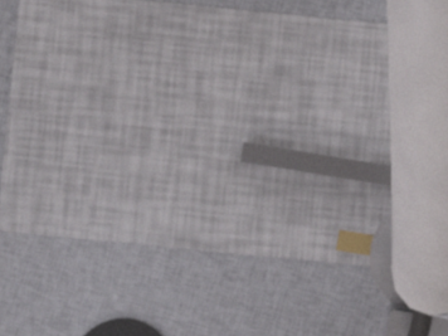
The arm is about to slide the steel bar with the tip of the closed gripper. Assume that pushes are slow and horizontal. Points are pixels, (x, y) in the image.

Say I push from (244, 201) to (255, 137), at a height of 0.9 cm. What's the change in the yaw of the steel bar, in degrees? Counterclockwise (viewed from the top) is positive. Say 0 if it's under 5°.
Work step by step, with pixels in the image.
In the image, it goes mostly up.
The center of mass is at (347, 168).
The push's line passes left of the center of mass.
Pushing up, left of the center of mass, turns it clockwise.
Answer: -13
